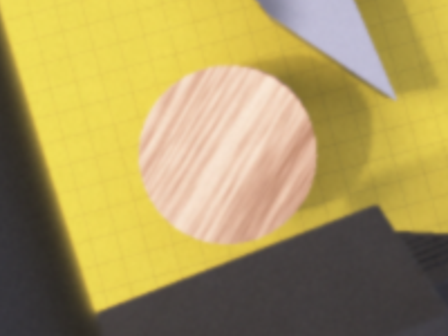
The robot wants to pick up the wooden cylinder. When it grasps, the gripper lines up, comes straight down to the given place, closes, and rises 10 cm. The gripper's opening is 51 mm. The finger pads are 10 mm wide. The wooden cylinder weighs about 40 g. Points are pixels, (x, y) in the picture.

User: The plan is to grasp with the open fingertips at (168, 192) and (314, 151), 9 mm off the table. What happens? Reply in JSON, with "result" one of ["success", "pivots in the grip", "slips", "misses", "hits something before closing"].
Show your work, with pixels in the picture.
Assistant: Way in: a finger hits the wooden cylinder at (314, 146).
Answer: {"result": "hits something before closing"}
